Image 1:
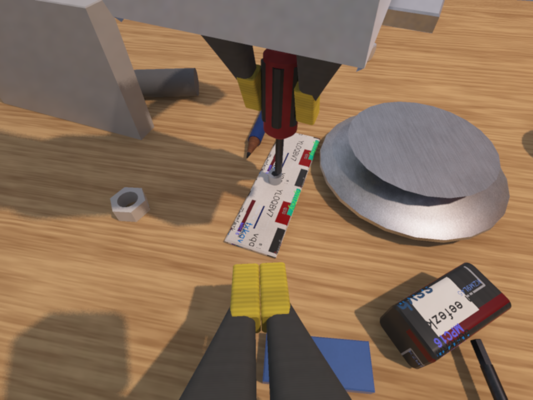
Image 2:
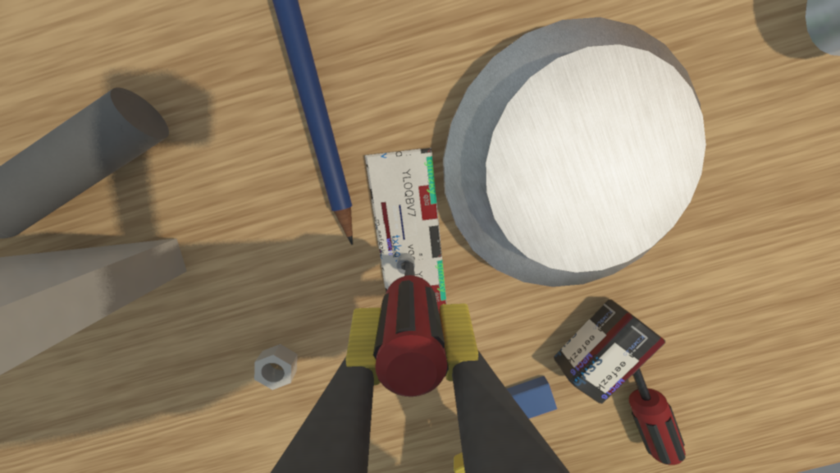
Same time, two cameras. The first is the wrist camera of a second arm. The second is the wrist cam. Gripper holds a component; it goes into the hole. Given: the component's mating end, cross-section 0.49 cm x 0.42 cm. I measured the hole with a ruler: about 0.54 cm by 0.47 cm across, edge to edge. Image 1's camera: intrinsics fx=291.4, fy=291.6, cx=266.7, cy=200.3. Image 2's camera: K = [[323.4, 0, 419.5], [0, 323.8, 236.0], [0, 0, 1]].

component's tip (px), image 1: (278, 172)
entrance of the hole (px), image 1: (275, 173)
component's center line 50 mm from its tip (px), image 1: (281, 105)
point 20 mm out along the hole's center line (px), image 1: (275, 150)
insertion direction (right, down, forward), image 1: [0.00, 0.62, 0.78]
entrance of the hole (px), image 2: (405, 266)
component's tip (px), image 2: (409, 265)
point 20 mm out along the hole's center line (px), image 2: (405, 282)
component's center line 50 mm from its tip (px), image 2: (410, 316)
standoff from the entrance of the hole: 1.6 mm
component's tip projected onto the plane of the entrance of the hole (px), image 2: (409, 264)
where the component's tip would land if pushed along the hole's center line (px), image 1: (278, 173)

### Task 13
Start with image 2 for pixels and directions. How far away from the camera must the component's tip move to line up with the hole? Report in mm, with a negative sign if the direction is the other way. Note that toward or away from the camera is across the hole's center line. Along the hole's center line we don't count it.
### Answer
+0.7

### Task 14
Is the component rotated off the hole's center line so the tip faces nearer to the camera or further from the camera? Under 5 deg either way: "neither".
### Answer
neither
